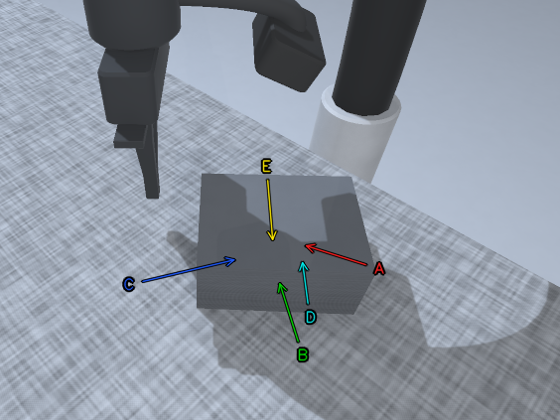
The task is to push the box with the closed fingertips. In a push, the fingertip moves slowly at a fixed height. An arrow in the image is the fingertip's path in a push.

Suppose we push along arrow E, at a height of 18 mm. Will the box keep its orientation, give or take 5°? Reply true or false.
true
